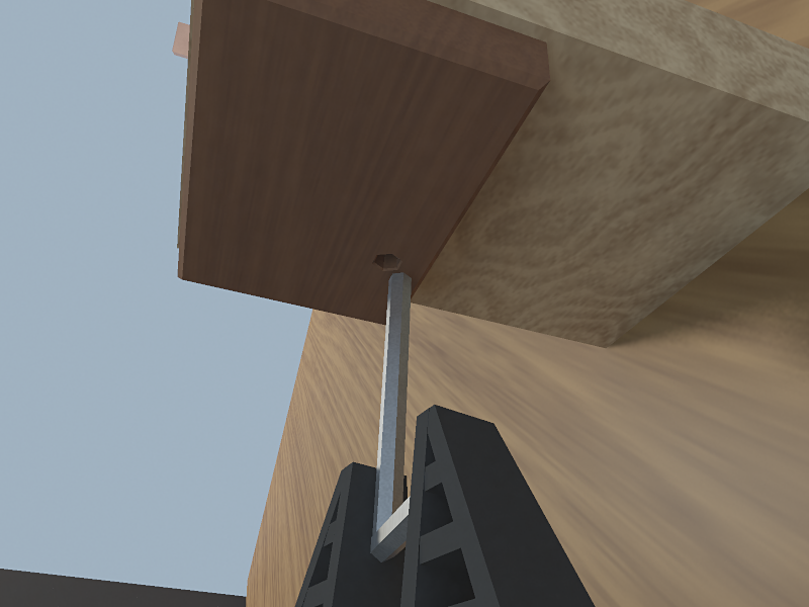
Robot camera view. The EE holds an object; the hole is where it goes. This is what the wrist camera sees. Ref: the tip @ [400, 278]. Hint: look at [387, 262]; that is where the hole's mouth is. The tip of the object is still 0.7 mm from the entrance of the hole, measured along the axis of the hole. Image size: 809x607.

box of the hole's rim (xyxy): [374, 255, 400, 269]
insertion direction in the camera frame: [0.06, -0.84, 0.55]
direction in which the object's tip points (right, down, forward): [0.04, -0.80, 0.59]
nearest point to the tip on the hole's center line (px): [386, 265]
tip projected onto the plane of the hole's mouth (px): [400, 275]
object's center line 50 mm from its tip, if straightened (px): [378, 556]
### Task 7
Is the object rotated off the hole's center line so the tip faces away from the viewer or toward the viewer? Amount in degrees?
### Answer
away, 3.3°
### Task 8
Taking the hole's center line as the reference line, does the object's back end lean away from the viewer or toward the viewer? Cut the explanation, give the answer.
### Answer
toward
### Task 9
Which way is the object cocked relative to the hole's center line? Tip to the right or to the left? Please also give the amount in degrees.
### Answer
left, 1.1°
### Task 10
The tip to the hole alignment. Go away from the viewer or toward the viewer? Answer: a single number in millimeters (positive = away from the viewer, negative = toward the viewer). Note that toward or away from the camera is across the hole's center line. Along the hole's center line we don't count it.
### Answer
-3.6
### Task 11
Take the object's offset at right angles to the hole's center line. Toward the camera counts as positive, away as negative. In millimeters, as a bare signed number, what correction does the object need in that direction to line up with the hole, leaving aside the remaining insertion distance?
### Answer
3.6
